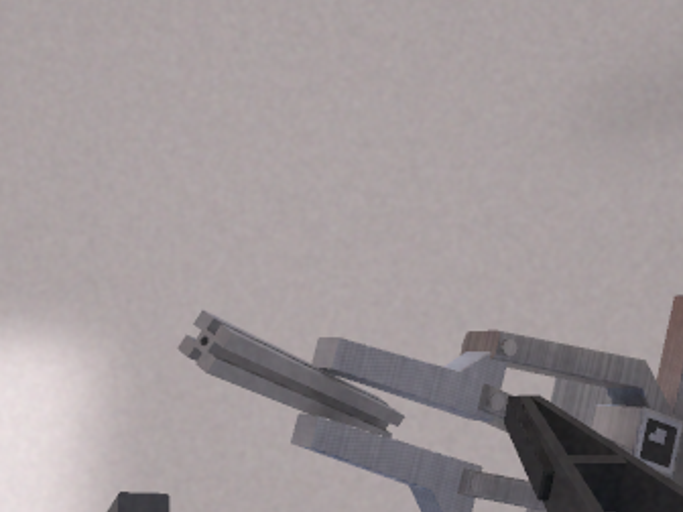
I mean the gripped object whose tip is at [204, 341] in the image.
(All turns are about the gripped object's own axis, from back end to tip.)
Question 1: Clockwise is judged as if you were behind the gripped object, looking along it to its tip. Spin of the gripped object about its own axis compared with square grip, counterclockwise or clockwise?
counterclockwise
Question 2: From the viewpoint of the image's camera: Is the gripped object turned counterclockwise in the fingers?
no
